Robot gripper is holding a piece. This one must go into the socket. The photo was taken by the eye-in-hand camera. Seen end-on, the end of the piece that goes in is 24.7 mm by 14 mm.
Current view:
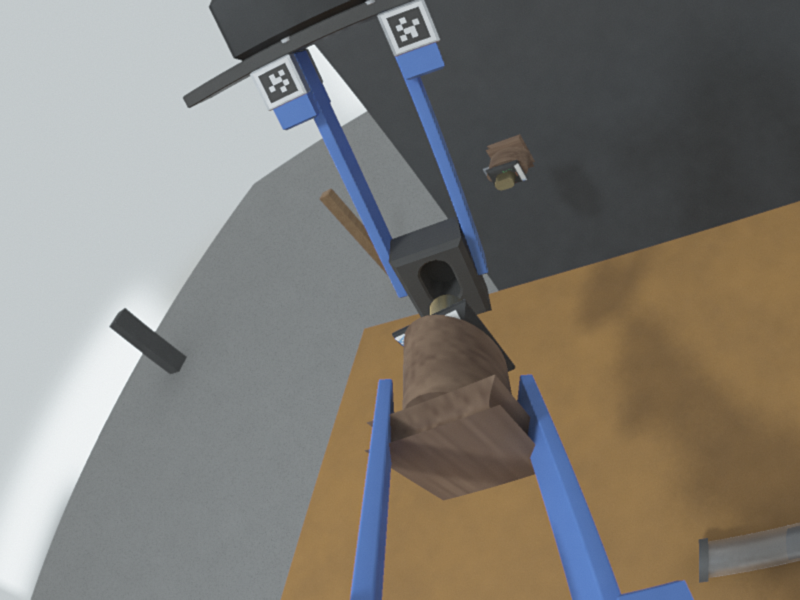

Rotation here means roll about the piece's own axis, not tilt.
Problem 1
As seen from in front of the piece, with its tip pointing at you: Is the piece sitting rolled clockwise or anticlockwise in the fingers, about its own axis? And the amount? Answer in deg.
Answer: Clockwise, 31.7 degrees
